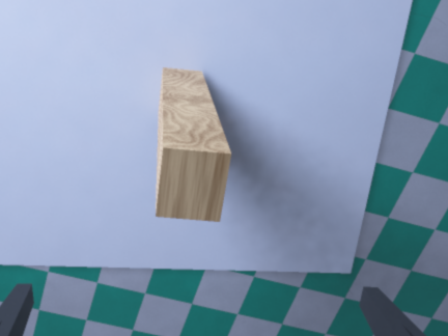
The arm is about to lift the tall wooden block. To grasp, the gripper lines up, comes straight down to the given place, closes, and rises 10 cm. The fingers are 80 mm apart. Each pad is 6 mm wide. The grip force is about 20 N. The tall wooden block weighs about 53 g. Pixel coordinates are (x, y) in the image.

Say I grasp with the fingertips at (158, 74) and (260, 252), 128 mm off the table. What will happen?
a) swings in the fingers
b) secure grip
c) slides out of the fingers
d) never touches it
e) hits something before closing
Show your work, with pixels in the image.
Way in: clear.
Between the pads: nothing. They close 2 mm short of it.
Answer: d
